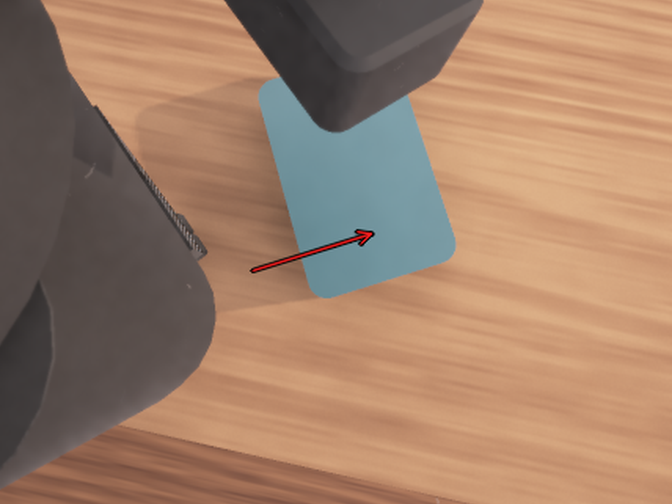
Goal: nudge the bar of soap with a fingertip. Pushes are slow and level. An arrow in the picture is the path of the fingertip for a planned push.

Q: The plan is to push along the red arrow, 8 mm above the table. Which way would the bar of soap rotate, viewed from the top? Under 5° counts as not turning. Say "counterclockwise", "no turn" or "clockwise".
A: counterclockwise

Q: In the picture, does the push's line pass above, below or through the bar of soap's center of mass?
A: Below it

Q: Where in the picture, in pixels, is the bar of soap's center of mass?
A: (356, 173)

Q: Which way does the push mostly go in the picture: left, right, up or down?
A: right

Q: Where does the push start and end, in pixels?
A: From (252, 270) to (371, 234)
